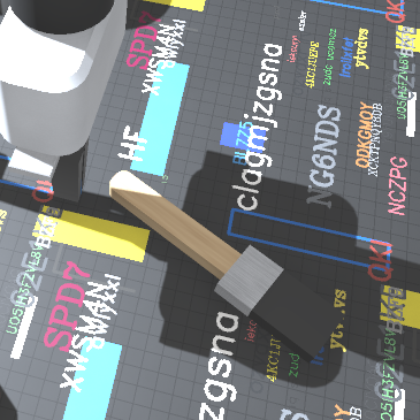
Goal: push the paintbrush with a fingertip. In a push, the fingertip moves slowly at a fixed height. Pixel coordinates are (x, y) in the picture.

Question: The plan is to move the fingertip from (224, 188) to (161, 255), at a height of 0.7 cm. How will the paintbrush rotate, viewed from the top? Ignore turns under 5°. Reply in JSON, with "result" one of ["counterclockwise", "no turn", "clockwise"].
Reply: {"result": "counterclockwise"}
